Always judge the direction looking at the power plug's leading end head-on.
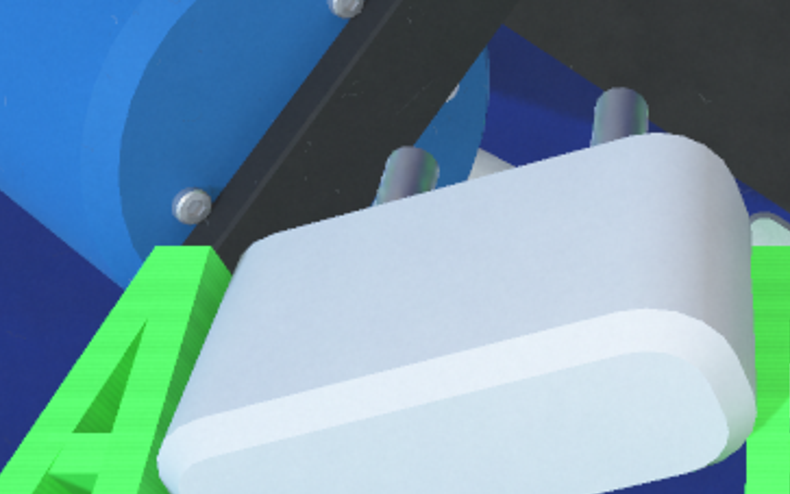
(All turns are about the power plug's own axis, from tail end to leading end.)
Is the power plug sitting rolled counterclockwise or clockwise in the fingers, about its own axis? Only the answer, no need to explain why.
Clockwise
